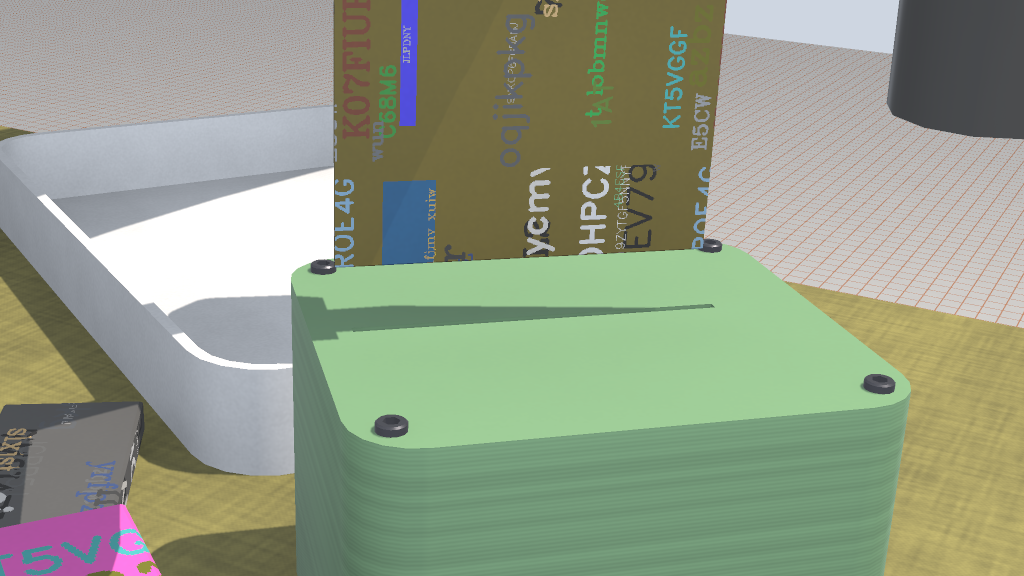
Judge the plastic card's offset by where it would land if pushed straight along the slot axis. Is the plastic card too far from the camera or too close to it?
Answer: Too close to the camera, by 1.8 mm.

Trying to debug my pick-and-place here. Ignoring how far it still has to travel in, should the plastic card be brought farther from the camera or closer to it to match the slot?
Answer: Farther

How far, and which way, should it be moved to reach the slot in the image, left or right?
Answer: 2.5 mm right

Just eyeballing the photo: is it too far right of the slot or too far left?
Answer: It's too far left.
